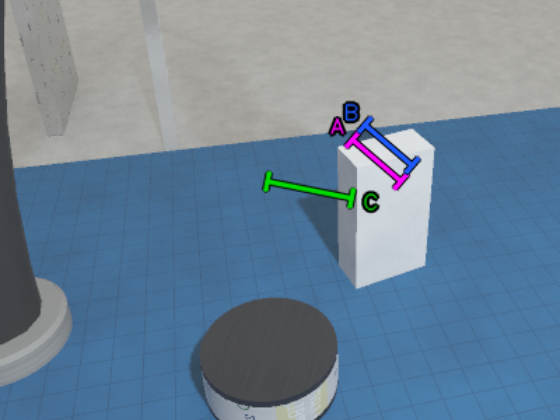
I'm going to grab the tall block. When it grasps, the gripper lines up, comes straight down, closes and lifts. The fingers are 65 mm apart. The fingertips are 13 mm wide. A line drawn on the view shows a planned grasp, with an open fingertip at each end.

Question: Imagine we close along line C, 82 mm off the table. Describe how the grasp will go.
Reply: A finger hits the tall block on the way in.
